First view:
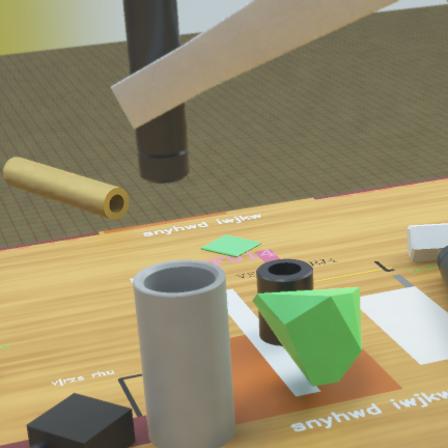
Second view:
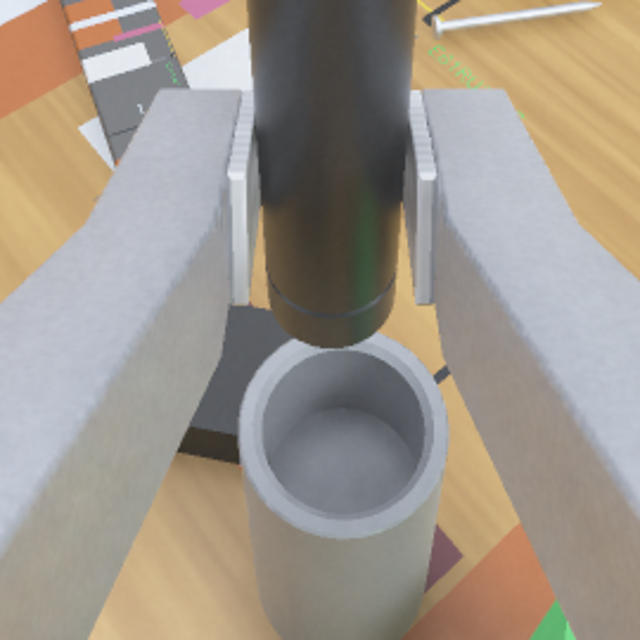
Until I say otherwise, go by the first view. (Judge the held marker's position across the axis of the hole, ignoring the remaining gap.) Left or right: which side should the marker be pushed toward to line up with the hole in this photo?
right
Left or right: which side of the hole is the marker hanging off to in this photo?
left
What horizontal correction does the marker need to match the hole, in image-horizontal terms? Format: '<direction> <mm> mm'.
right 1.8 mm
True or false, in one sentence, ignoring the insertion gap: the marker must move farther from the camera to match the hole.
True, it must move farther from the camera.
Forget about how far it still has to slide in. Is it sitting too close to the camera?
Yes
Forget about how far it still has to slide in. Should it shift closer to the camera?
No
